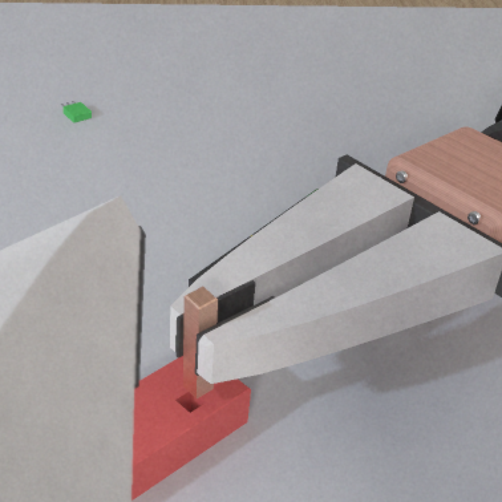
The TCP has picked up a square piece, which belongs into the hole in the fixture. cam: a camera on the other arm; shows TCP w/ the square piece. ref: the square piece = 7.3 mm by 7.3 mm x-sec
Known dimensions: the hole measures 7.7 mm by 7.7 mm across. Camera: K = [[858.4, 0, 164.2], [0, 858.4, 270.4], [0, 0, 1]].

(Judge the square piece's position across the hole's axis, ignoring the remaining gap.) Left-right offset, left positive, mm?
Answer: -2.2 mm
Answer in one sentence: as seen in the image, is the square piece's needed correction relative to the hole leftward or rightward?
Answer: Its needed correction is leftward.
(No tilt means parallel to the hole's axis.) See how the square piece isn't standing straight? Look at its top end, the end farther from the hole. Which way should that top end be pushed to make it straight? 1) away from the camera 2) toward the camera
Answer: 1
